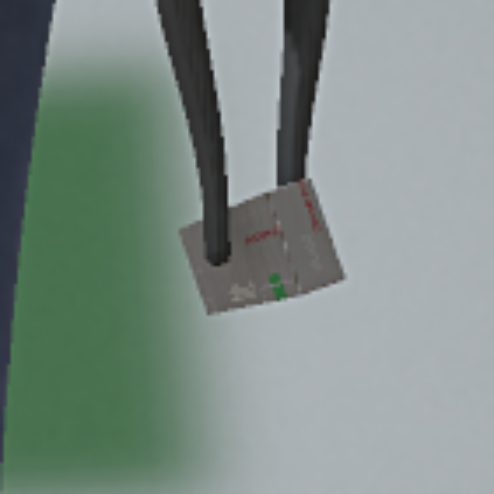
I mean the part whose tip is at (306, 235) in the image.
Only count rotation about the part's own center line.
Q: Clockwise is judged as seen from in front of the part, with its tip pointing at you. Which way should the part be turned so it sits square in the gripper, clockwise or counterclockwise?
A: clockwise
